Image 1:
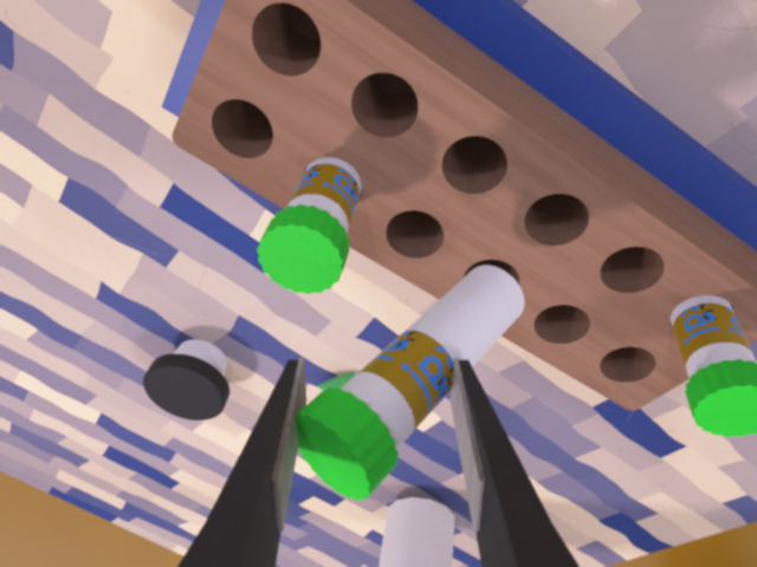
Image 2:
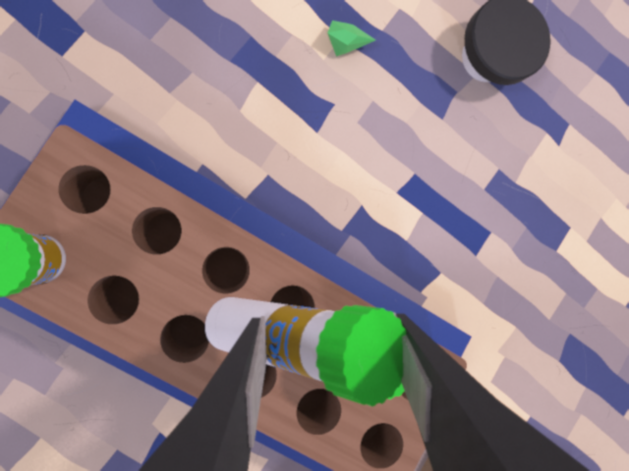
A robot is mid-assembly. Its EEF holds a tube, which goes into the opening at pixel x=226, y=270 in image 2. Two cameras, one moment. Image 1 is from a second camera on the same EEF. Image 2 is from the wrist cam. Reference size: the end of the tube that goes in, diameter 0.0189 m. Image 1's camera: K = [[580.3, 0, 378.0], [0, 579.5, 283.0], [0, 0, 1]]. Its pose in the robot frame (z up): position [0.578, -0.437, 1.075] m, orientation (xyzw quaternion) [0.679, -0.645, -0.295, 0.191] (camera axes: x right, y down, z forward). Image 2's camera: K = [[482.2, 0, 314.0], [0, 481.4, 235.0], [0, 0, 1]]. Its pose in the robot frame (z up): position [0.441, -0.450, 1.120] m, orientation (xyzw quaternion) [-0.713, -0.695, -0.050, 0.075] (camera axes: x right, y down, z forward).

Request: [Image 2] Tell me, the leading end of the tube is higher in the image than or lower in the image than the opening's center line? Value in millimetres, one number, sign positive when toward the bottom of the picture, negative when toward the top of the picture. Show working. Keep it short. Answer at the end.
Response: Tip at (227, 323), opening at (226, 270)
Gap along the axis ≈ 26.7 mm
Pushed straight in, it lands at (227, 314)
Its miss has a component of 44.0 px toward the bottom of the picture
Scale that way ≈ 2.42 px/mm
Offset = 44.0 / 2.42 = 18.2 mm
=> +18.2
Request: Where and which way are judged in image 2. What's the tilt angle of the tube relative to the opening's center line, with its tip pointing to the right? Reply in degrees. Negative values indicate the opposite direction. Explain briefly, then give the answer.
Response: Tip at (227, 323)
50 mm back along its center line: (318, 343)
If it were straight, that would be at (227, 350)
The difference has a component of 93.3 px to the right
At about 3.72 px/mm, that's 93.3 / 3.72 = 25.1 mm
Its back end leans asin(25.1 / 50) = 30° that way, so its tip points to the left
=> -30
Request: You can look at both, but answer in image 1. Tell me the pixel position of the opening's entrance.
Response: (491, 281)
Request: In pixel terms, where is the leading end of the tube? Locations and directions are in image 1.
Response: (496, 291)
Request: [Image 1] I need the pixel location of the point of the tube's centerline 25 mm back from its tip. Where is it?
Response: (449, 338)
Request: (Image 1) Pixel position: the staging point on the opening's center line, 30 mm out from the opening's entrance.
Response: (490, 343)
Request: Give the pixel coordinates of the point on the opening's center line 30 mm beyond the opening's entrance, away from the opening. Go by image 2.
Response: (225, 273)
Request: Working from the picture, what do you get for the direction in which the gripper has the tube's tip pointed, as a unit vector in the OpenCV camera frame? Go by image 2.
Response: [-0.65, 0.03, 0.76]
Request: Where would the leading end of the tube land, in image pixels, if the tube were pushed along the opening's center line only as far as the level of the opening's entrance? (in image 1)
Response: (496, 239)
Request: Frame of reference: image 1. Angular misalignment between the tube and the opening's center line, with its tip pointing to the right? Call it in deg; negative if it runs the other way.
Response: +30
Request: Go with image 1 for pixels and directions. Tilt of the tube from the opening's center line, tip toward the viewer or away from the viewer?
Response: away
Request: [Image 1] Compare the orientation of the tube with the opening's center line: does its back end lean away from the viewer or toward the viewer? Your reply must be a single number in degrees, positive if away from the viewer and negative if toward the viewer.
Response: -5
